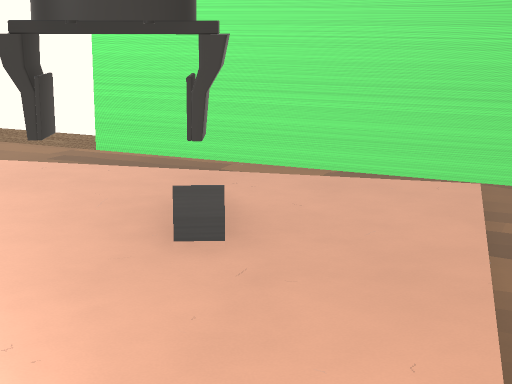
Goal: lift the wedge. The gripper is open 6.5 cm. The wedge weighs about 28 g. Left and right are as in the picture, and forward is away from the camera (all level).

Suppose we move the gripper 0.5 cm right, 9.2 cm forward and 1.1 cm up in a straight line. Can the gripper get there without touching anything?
Yes.
